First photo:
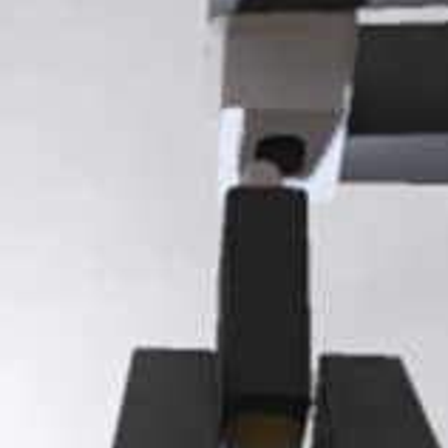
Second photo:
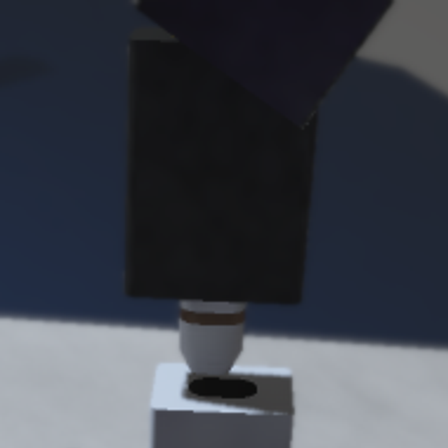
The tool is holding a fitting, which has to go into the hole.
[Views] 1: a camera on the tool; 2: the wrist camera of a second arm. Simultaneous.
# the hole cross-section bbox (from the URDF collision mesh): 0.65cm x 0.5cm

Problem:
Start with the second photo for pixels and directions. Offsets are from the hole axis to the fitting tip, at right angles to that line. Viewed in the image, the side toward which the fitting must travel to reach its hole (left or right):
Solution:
Right
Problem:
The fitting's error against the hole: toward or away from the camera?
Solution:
Away
